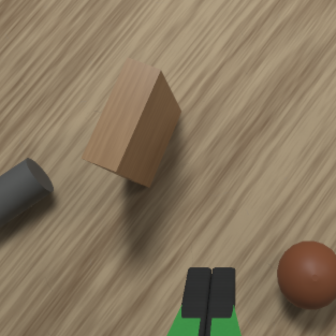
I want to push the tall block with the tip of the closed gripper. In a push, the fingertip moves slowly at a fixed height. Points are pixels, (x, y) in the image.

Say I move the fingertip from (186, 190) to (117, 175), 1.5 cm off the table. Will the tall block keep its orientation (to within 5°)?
No
